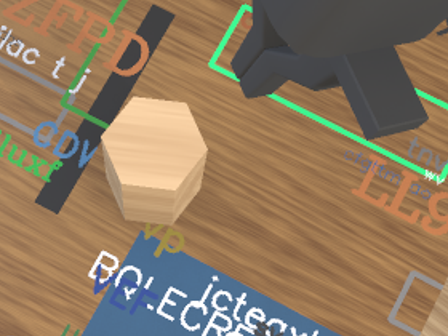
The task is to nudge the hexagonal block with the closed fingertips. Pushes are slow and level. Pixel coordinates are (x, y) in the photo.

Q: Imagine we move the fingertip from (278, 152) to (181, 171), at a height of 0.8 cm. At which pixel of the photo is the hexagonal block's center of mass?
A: (153, 164)

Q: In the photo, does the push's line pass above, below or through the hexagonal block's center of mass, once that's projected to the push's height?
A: Through it

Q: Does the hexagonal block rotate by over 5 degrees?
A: No
